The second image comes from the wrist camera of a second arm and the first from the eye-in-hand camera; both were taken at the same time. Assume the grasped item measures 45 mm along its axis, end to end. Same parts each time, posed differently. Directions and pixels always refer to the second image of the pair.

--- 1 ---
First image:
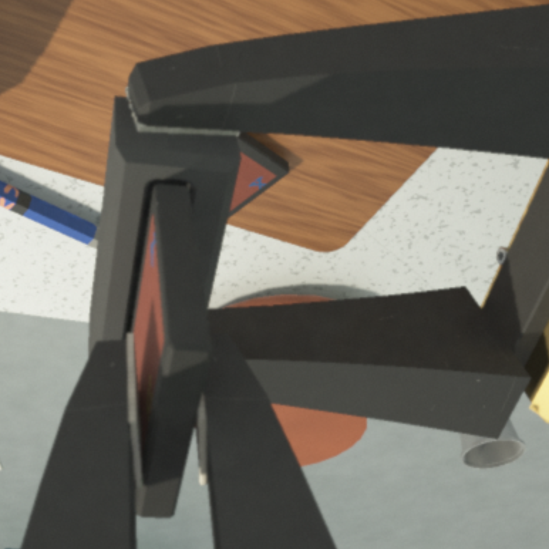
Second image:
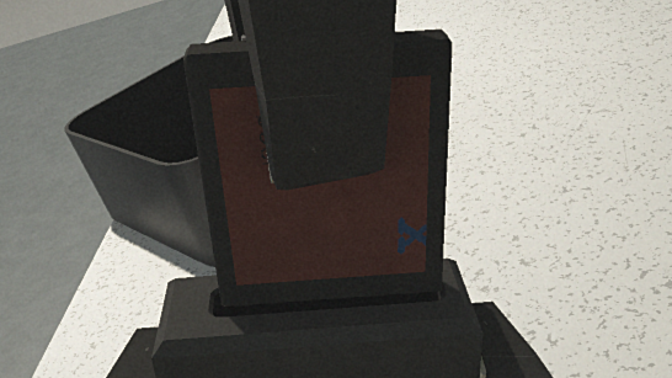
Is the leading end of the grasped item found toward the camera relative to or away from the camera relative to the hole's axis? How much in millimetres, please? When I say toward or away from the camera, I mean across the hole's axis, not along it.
0 mm
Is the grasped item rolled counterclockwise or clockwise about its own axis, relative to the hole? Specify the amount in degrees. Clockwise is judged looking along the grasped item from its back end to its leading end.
0°
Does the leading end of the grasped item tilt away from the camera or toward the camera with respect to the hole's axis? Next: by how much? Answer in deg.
0°
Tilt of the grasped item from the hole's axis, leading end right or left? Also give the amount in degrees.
0°

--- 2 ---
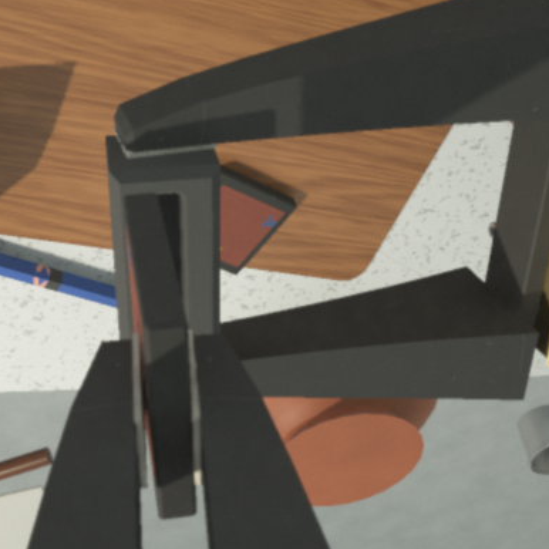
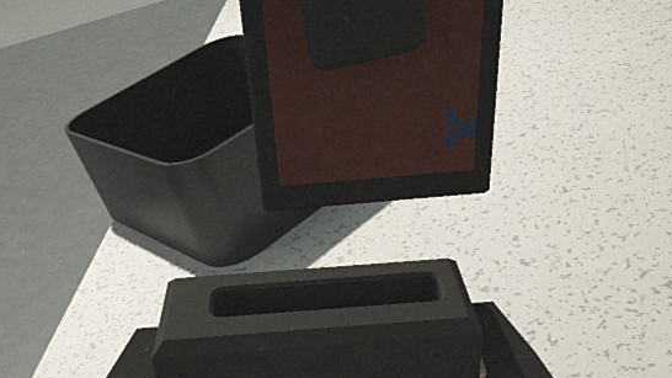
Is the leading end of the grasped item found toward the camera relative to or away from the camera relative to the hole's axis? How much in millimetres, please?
6 mm away
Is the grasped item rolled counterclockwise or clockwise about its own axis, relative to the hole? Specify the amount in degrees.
1° counterclockwise
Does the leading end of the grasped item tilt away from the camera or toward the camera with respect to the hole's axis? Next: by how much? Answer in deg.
1° away
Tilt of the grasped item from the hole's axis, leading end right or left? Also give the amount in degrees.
0°
